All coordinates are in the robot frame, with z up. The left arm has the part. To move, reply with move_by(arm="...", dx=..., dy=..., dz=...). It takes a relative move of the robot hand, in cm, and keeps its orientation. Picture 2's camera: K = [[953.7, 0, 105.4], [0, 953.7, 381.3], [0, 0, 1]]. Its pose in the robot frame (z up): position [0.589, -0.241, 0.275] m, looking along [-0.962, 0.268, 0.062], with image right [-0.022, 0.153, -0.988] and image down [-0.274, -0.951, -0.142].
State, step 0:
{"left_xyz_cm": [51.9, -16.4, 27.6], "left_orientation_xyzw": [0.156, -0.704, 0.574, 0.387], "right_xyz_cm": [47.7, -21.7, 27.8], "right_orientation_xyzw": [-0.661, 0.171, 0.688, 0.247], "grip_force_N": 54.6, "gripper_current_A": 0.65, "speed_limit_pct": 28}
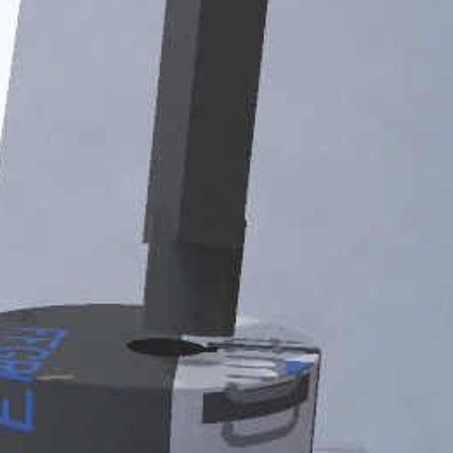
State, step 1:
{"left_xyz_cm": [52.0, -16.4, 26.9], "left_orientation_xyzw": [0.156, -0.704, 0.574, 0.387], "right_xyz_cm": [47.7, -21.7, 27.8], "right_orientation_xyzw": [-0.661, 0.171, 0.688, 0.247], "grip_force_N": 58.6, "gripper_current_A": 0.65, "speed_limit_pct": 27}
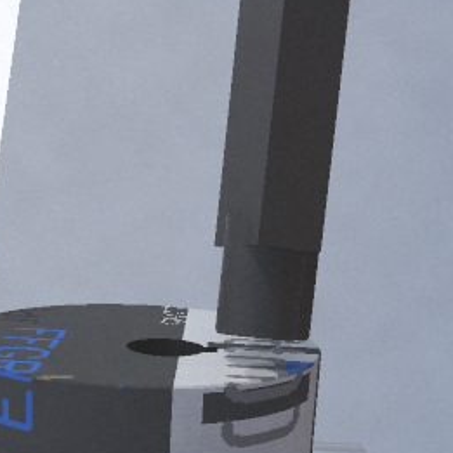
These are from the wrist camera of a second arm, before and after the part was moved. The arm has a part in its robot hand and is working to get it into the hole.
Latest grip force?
58.6 N
